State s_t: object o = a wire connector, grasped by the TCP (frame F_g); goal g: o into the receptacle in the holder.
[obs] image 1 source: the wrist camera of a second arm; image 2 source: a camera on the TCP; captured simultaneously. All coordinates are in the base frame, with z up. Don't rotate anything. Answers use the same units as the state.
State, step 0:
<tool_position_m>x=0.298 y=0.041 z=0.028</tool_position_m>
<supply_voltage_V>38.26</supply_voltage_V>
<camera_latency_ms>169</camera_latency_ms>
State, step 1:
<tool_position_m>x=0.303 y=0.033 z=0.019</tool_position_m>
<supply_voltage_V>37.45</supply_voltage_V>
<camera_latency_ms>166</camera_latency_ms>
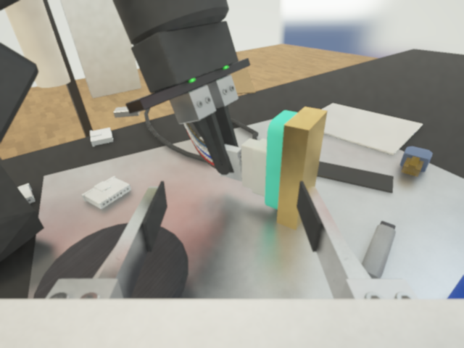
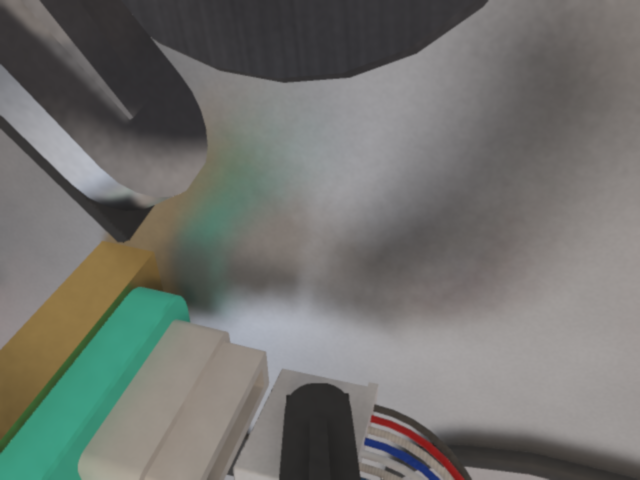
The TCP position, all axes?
x=0.303 y=0.033 z=0.019
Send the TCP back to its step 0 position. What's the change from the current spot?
x=-0.005 y=0.008 z=0.009
